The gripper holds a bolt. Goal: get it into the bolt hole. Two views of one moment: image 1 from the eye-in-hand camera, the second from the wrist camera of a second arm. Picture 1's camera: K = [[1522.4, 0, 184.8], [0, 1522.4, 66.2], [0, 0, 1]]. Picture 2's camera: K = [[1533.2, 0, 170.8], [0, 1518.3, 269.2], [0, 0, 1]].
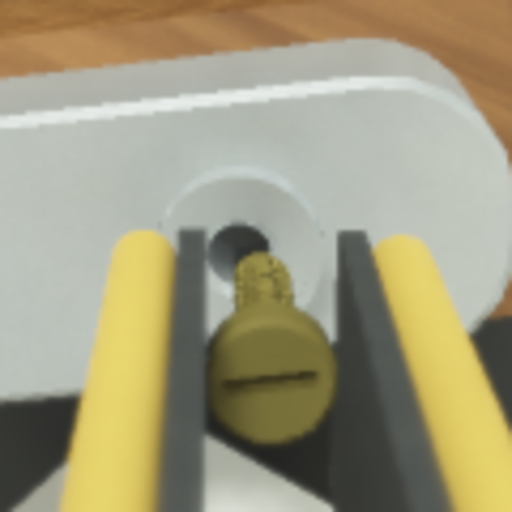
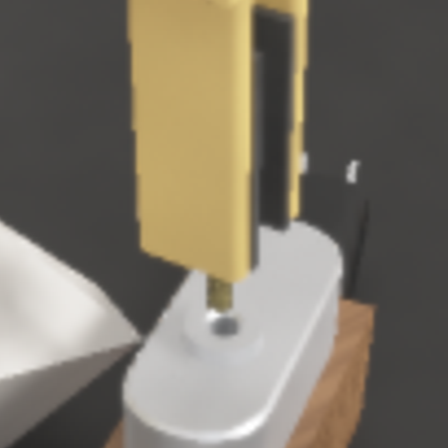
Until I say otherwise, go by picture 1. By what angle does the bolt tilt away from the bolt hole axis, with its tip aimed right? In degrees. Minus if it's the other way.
-2
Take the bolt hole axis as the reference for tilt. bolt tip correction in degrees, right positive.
2
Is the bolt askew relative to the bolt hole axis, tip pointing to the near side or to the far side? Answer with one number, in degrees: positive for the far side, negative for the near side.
-1
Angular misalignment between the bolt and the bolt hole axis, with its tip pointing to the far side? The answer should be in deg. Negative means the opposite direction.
-1
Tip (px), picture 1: (261, 280)
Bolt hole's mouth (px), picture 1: (239, 257)
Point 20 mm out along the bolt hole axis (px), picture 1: (235, 338)
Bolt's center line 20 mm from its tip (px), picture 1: (270, 375)
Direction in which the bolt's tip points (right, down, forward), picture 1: [0.02, -0.20, 0.98]
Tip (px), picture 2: (219, 304)
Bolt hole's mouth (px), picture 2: (224, 323)
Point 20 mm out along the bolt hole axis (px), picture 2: (228, 238)
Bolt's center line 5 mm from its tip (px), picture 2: (219, 284)
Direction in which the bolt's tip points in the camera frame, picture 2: [0.02, 0.74, 0.67]
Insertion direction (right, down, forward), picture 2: [-0.01, 0.76, 0.65]
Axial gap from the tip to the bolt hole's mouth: 0.0060 m
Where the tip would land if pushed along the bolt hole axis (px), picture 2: (218, 329)
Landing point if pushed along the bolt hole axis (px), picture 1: (262, 258)
